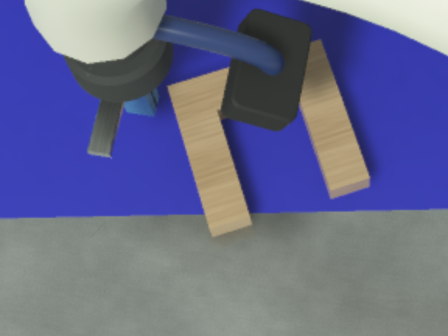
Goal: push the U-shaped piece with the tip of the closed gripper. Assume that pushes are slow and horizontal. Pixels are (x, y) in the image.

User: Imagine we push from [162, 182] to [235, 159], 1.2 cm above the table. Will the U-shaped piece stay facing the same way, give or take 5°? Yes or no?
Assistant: No

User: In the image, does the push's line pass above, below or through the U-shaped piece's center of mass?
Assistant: Below it

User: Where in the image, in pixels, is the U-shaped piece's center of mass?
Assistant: [264, 125]
